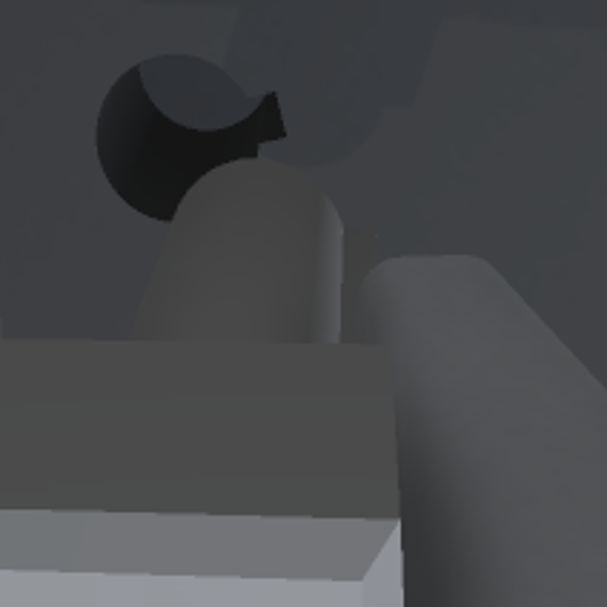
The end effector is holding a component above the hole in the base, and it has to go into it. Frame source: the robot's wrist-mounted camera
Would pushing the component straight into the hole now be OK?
Not yet. Turn the component 12 degrees counterclockwise, as seen from its back end. Move the component 5.6 mm left and 1.6 mm towards the camera. Then guide it straight in.
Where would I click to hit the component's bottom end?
(257, 251)
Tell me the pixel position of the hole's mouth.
(176, 138)
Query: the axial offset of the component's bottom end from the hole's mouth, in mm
9.6
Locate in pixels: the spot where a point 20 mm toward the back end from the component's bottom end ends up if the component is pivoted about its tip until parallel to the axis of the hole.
(232, 418)
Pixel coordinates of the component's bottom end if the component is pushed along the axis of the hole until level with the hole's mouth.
(265, 196)
